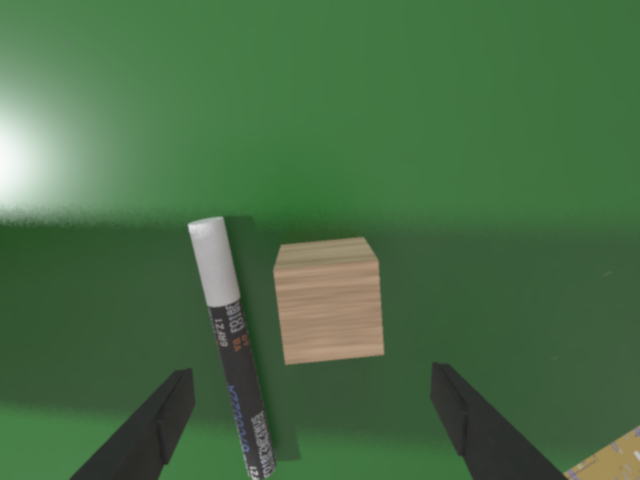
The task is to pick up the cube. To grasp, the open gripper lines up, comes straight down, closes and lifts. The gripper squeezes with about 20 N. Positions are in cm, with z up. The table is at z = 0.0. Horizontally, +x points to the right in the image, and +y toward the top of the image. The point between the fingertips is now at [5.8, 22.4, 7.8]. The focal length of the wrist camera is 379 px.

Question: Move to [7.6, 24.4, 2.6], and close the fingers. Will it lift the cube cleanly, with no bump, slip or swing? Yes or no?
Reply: Yes
